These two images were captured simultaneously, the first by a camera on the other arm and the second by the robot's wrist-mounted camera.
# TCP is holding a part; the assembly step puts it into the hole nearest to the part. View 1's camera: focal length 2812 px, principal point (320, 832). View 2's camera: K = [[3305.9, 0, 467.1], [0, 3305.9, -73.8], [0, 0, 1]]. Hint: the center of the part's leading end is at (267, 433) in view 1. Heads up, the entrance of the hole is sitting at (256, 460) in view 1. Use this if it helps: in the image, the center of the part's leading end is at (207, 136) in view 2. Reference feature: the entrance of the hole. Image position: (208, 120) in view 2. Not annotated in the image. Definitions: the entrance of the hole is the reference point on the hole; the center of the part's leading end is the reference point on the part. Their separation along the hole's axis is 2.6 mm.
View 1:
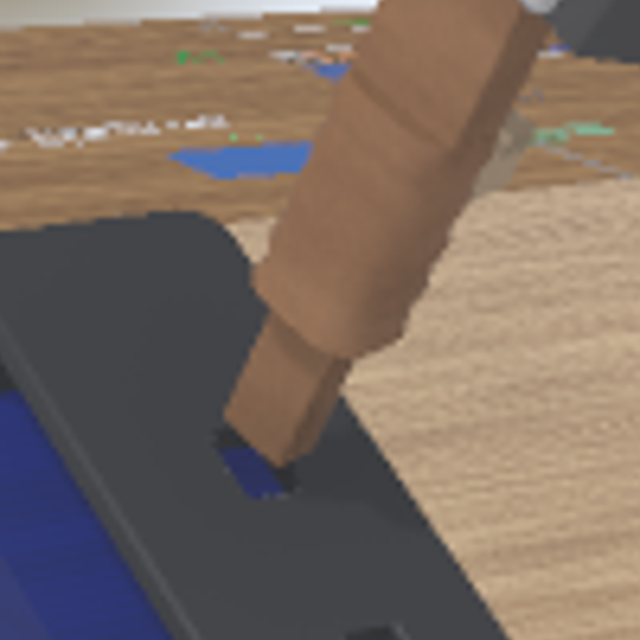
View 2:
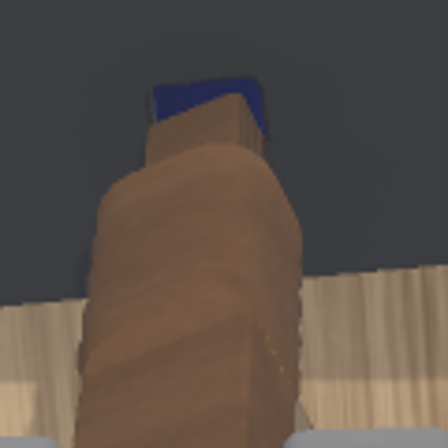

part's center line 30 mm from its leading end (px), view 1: (424, 99)
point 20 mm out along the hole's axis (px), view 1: (345, 253)
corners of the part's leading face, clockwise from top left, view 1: (219, 416), (256, 398), (314, 451), (278, 470)
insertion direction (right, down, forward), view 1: [-0.32, 0.60, 0.74]
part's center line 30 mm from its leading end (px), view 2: (188, 387)
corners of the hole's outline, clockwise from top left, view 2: (148, 88), (258, 78), (267, 151), (157, 161)
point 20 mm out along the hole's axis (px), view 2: (189, 257)
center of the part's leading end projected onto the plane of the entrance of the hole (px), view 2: (209, 120)
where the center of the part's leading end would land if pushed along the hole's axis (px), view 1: (256, 459)
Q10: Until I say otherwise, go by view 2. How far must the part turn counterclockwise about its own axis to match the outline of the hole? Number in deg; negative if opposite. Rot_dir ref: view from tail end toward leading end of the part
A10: -18
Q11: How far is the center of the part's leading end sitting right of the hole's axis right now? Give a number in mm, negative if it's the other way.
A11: 0.1
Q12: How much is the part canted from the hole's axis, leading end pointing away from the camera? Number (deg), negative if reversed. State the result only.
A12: -3
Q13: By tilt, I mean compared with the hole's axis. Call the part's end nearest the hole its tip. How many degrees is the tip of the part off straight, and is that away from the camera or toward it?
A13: 3°, toward the camera
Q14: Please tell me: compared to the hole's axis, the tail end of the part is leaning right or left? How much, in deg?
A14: right, 1 degree
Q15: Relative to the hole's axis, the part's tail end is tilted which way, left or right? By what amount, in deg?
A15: right, 1 degree
